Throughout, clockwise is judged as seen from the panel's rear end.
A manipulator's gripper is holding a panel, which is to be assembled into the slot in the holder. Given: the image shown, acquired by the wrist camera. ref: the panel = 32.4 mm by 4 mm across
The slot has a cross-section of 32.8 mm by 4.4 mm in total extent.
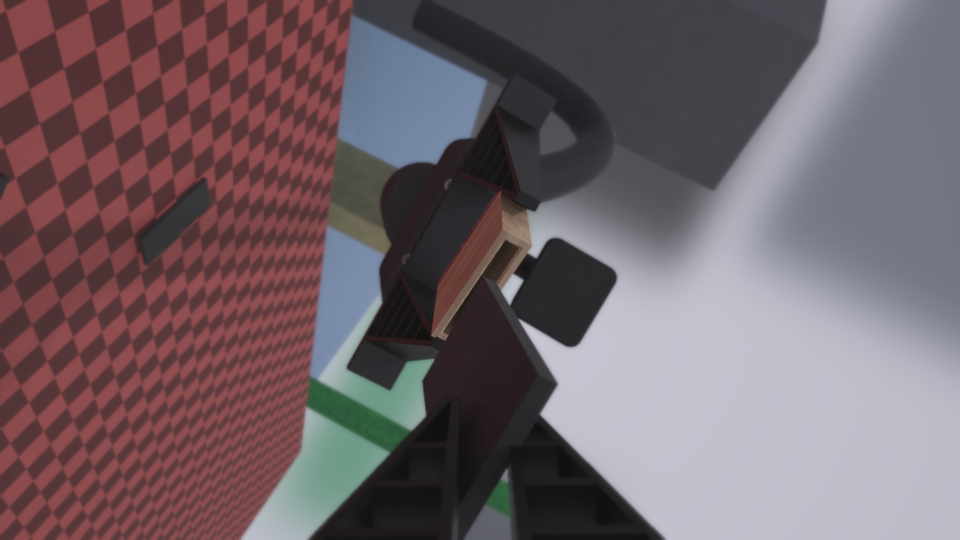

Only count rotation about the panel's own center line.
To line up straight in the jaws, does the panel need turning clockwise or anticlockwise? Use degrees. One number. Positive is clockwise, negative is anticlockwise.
-31

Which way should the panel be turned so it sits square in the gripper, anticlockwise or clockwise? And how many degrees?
Anticlockwise, 31°
